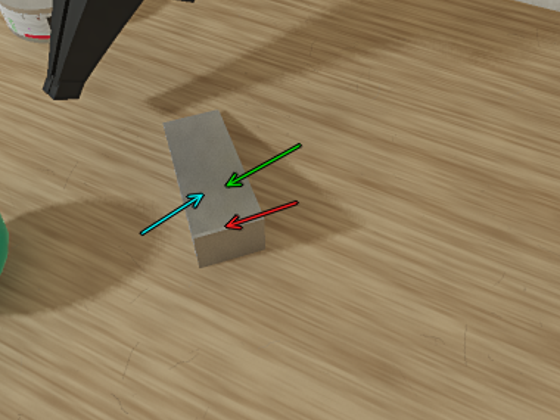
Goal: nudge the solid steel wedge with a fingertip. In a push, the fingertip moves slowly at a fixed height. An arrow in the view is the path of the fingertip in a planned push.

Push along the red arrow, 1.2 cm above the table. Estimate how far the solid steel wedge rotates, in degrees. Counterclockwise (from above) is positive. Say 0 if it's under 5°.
-24
